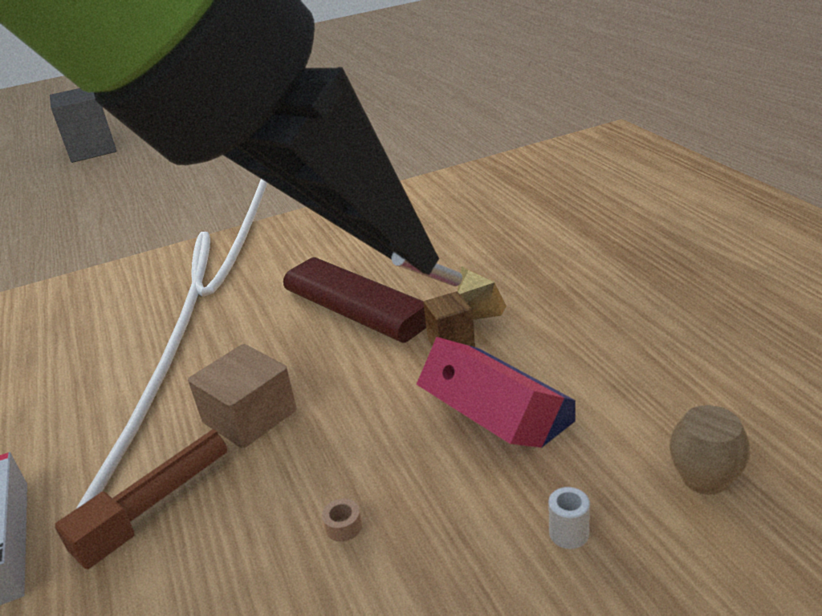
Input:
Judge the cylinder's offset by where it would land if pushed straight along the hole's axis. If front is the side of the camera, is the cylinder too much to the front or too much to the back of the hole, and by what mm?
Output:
Too much to the front, 1.2 mm.
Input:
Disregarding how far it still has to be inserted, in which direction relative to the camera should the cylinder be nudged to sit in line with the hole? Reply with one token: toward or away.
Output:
away
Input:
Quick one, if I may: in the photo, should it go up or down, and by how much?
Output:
Down, 42.6 mm
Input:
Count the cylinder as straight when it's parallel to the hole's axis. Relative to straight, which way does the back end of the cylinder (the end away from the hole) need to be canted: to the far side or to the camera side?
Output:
Far side
